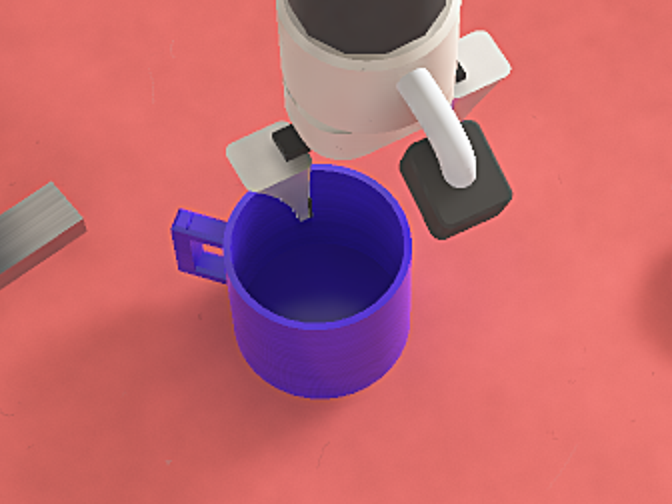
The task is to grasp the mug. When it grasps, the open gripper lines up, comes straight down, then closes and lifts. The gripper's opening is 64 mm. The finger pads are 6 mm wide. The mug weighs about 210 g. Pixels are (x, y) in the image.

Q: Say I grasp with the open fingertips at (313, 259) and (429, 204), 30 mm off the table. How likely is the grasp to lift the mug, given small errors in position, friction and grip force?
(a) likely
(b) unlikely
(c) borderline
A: a
